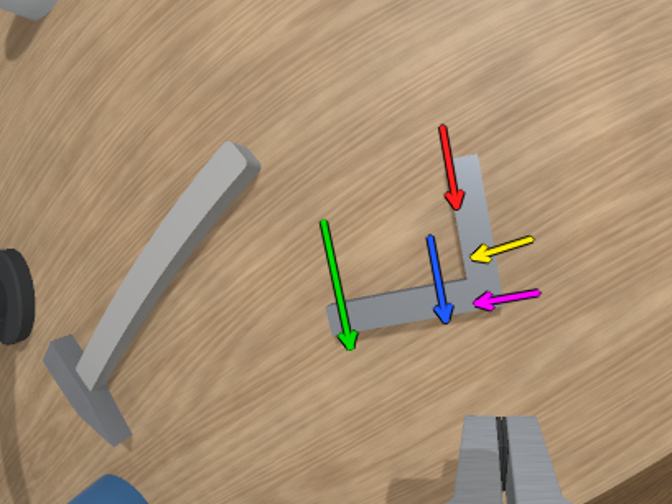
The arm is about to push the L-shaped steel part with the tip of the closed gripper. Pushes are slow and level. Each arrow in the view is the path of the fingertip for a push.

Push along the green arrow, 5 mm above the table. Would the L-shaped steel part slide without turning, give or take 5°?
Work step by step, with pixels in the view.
The push goes from (323, 222) to (350, 347).
In the view, it goes mostly down.
The center of mass is at (436, 269).
The push's line passes left of the center of mass.
Pushing down, left of the center of mass, turns it counterclockwise.
Answer: No
